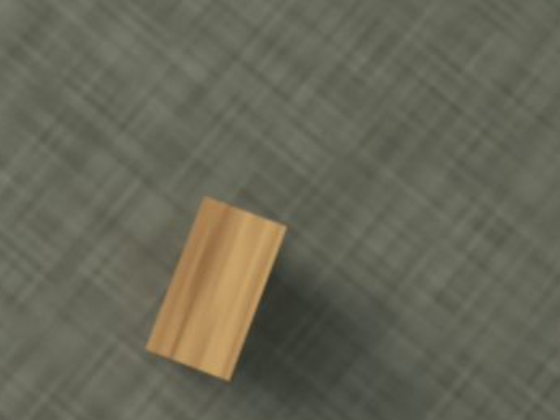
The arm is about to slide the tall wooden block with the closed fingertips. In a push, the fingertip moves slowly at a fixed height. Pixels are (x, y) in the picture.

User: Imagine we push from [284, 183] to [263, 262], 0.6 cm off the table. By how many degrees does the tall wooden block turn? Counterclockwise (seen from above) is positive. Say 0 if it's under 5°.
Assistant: -14
